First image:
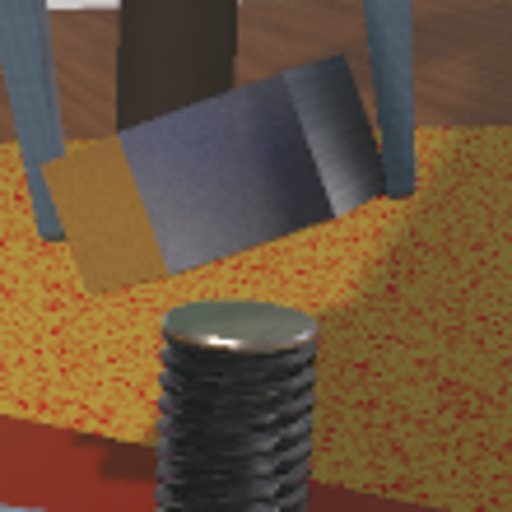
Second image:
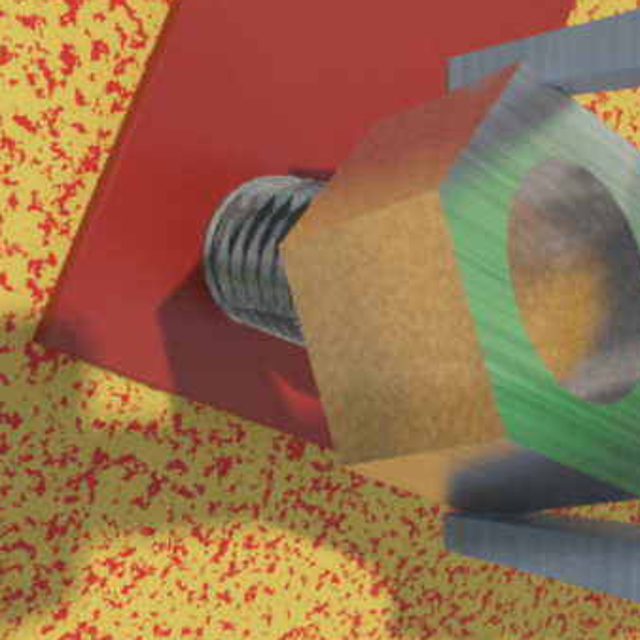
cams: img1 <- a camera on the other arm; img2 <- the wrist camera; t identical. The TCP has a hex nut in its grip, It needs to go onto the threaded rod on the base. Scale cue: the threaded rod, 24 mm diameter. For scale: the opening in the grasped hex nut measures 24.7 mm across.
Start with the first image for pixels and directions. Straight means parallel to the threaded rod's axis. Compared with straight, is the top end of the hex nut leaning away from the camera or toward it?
Away

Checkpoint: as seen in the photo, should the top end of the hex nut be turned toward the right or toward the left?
right

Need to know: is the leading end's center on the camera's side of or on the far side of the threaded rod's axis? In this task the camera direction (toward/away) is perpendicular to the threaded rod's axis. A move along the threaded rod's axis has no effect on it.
camera's side
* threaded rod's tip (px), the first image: (239, 319)
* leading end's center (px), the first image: (239, 244)
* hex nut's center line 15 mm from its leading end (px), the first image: (202, 145)
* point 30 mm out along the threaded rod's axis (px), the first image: (248, 125)
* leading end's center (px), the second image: (426, 322)
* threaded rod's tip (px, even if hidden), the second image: (439, 296)
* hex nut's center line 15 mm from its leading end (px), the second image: (539, 292)
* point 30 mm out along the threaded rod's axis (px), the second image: (621, 345)
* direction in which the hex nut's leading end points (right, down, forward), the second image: [-0.71, 0.19, 0.68]
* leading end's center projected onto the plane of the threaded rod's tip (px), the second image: (340, 296)
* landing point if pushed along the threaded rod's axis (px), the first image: (234, 350)
